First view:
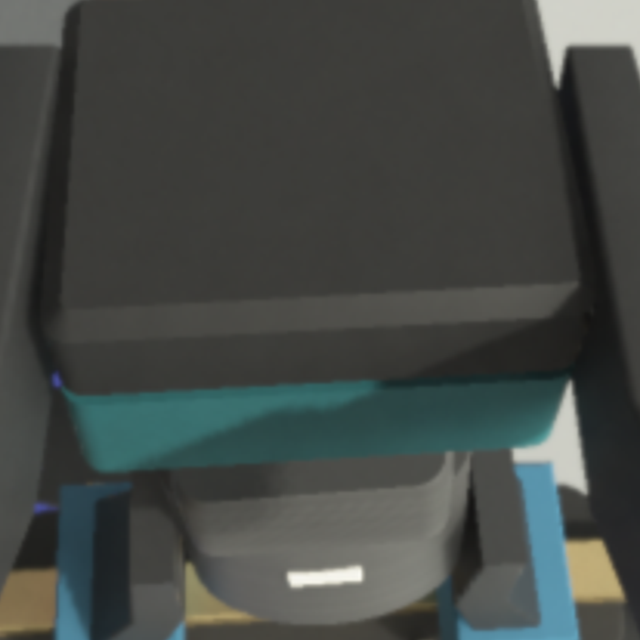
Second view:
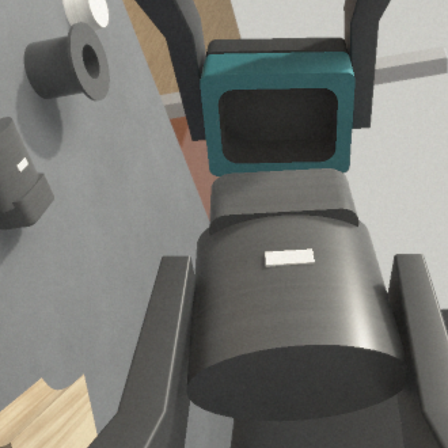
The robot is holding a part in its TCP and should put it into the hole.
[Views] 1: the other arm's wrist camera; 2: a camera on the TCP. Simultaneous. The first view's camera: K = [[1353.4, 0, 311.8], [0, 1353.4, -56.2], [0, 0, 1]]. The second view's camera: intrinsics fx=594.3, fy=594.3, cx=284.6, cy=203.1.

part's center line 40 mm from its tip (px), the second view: (296,356)
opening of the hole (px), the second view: (278,127)
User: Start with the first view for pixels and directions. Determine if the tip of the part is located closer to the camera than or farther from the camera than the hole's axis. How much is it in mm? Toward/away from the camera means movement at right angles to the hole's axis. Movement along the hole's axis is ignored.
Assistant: farther, 2.9 mm
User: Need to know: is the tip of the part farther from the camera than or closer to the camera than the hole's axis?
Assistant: farther
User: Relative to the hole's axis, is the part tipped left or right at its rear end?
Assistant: right
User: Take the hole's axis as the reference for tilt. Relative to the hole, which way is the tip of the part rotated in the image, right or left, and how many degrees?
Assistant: Left, 3 degrees
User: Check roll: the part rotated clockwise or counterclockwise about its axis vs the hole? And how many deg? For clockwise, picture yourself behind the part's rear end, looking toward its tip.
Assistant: 0°
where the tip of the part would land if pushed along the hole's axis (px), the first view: (308,257)
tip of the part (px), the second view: (280,208)
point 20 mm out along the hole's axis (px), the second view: (279,171)
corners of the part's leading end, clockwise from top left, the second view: (213,174), (344,167), (340,238), (220,245)
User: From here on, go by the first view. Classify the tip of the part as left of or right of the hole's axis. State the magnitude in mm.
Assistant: left, 0.2 mm
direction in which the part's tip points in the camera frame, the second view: [-0.07, -0.59, 0.80]
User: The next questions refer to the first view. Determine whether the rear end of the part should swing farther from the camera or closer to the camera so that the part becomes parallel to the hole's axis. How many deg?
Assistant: 0°
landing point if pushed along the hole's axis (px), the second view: (278,137)
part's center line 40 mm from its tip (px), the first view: (325,531)
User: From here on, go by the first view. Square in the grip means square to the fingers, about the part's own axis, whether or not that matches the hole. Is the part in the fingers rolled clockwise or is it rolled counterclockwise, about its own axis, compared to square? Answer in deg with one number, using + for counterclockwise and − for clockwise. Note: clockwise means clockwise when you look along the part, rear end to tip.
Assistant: 0
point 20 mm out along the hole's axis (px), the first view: (309,387)
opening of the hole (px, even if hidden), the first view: (310,288)
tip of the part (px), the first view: (307,399)
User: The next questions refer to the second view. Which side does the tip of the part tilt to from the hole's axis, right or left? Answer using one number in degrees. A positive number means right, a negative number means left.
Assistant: -3
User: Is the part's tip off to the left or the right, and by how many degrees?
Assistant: The left, 3°
